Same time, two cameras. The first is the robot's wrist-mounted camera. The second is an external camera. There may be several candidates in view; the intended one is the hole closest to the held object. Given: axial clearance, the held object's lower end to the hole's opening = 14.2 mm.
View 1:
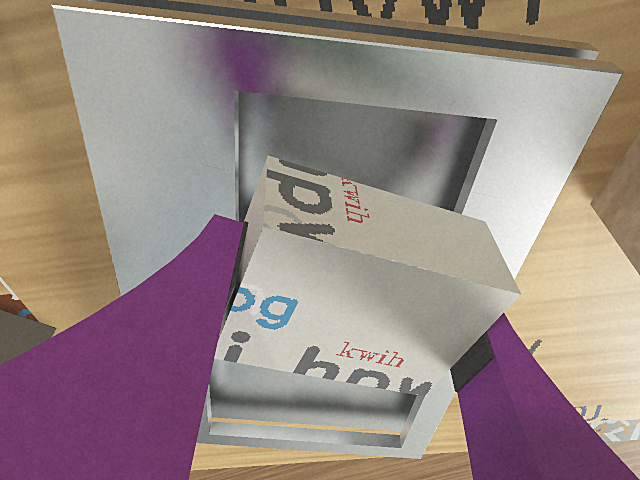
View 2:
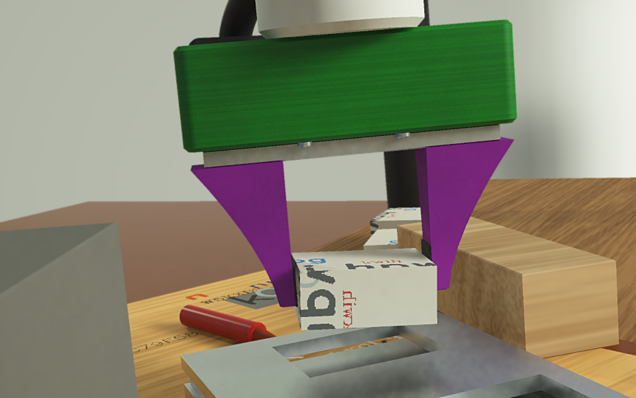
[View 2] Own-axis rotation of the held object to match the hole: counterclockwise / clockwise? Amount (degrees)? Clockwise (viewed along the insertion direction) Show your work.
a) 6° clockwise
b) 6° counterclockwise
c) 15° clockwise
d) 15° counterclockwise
Across its leading end, its midline runs from (296, 317) to (425, 311)
Matched to the hole, that would run from (300, 322) to (419, 308)
So it's rolled about 15° clockwise
Answer: d

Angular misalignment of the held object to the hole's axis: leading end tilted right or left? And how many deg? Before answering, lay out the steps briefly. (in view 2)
Leading end at (361, 314)
20 mm back along its center line: (361, 260)
If it were straight, that would be at (357, 260)
The difference has a component of 3.5 px right
At about 2.79 px/mm, that's 3.5 / 2.79 = 1.3 mm
Its tail end leans asin(1.3 / 20) = 4° that way, so its leading end points left
Answer: Left, 4°

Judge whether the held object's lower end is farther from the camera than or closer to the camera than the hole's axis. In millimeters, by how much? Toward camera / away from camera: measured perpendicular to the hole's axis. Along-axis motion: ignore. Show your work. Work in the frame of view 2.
View 2: leading end at (361, 314), hole at (357, 347)
View 1: leading end at (348, 252), hole at (352, 189)
Let g be the gap along the axis, d the offset away from view 2's camera, and s the offset to the right in view 2
s ≈ 2.4 mm
In view 2 it looks 11.5 mm out along the axis: 0.95 g + 0.3 d = 11.5
In view 1 it looks 13.5 mm out along the axis: 0.56 g - 0.68 d + 0.46 s = 13.5
Solving: g = 14.2 mm, d = -6.6 mm
Answer: Closer, 6.6 mm
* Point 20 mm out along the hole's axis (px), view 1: (355, 246)
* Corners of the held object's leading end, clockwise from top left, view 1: (267, 155), (485, 221), (407, 323), (222, 281)
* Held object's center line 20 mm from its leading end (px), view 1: (358, 325)
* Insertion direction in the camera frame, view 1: [0.02, -0.65, 0.76]
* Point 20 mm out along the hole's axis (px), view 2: (353, 295)
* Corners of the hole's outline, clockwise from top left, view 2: (271, 346), (398, 322), (449, 348), (309, 377)
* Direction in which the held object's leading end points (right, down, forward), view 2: [0.02, 0.99, 0.13]
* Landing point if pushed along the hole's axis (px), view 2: (364, 352)
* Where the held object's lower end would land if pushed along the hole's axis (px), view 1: (347, 213)

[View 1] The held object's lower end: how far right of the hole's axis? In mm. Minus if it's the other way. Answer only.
-1.6

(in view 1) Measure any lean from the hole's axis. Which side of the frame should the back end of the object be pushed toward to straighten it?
Left
